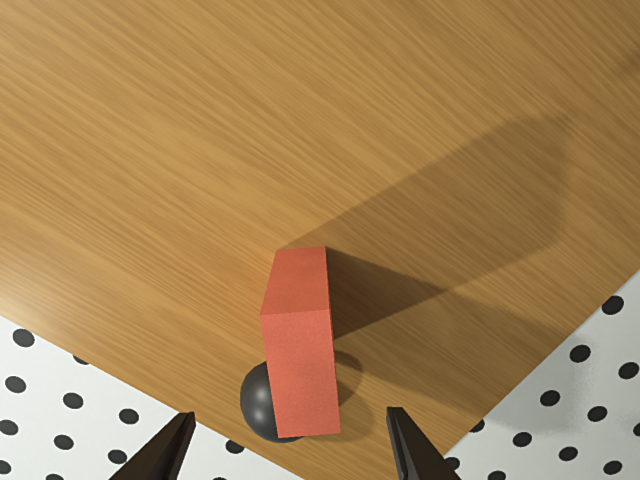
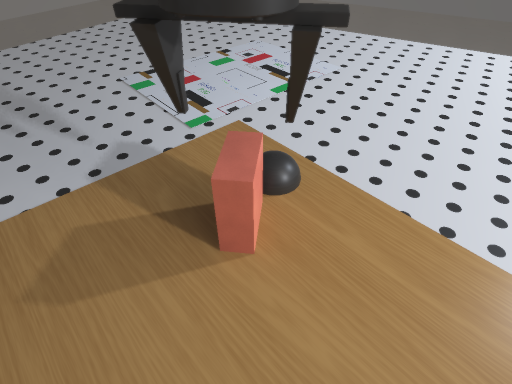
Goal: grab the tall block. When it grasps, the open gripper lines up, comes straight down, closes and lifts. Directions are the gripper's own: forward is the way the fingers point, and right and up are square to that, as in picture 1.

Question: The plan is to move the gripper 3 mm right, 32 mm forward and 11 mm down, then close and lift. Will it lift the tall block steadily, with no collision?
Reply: No.
